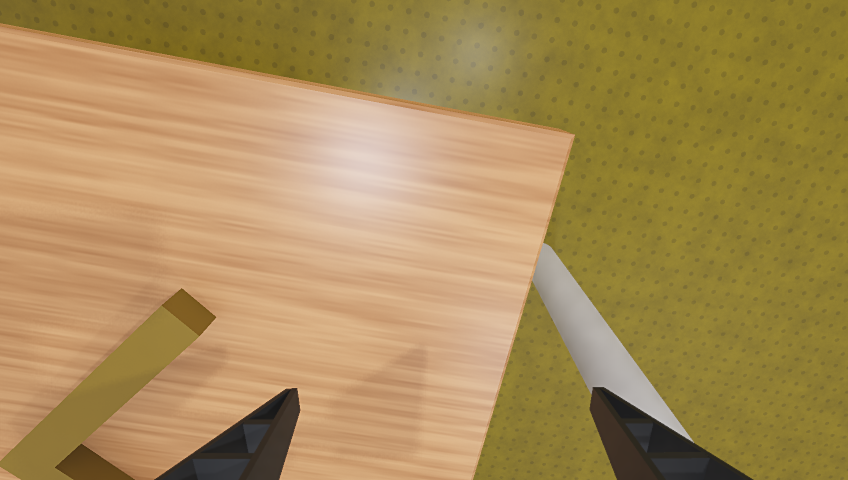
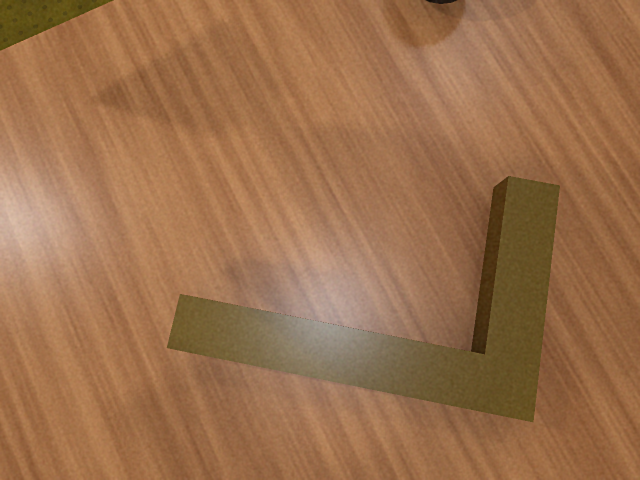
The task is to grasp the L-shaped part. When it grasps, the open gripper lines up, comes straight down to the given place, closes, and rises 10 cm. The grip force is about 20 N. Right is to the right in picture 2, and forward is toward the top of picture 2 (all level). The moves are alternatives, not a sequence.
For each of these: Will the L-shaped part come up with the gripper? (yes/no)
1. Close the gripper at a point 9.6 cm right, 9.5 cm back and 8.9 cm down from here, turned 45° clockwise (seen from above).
yes
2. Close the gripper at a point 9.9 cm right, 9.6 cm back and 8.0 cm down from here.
no
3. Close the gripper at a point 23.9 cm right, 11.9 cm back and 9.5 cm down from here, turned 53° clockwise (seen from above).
no
